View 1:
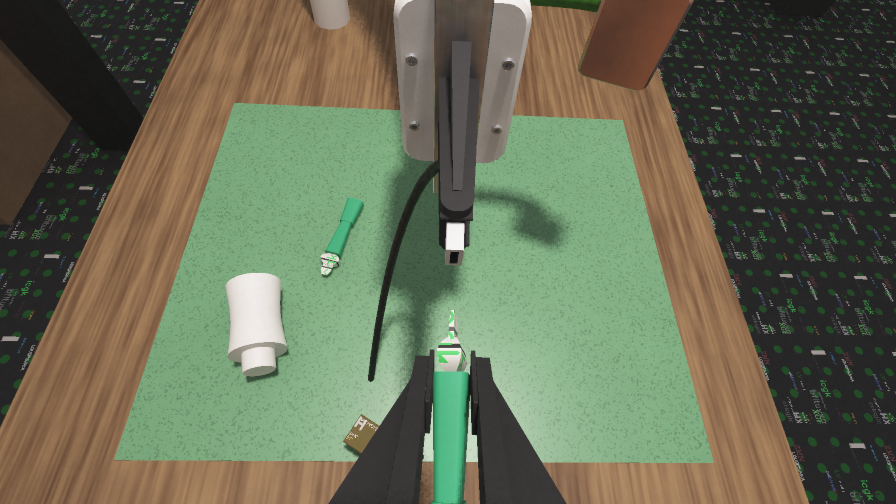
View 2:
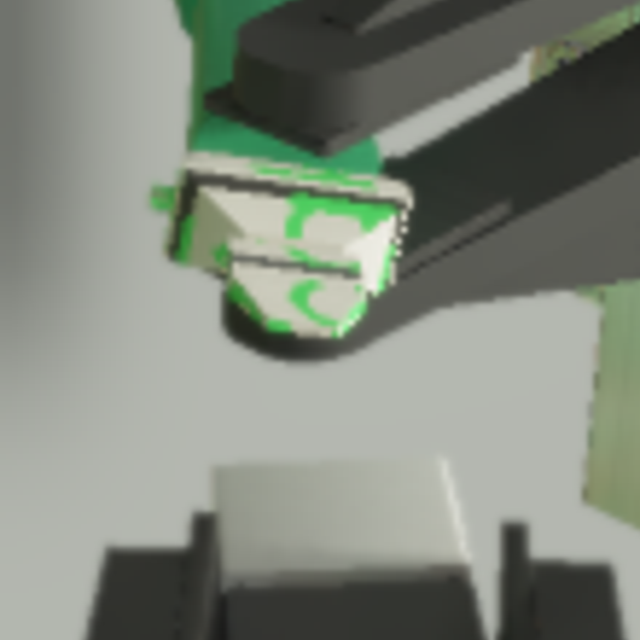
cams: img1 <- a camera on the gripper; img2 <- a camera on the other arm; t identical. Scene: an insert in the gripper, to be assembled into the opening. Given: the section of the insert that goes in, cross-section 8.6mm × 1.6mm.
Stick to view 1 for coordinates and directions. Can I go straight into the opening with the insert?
Not yet. Roll the insert 10 degrees clockwise, as seen from its tail end. Then guide it straight in.
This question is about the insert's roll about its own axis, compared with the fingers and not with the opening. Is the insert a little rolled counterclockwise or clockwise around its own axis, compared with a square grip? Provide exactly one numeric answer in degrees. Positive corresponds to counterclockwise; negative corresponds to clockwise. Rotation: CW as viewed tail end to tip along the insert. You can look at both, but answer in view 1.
8
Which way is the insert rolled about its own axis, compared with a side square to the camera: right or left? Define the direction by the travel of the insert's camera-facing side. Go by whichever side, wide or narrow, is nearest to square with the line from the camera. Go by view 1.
left
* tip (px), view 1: (453,312)
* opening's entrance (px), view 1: (454,257)
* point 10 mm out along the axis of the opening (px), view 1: (453,285)
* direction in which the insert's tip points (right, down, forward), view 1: [0.03, -0.91, 0.42]
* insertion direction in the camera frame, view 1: [0.03, -0.91, 0.41]
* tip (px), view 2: (302,328)
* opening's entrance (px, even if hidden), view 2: (327,506)
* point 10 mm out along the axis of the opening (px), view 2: (312,409)
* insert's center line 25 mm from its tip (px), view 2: (276,151)
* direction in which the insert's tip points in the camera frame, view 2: [0.09, 0.32, -0.94]
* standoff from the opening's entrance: 19 mm
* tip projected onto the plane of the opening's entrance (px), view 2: (330,501)
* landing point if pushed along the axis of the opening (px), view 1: (455,257)
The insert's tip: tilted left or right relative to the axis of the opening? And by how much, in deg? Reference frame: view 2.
0 degrees
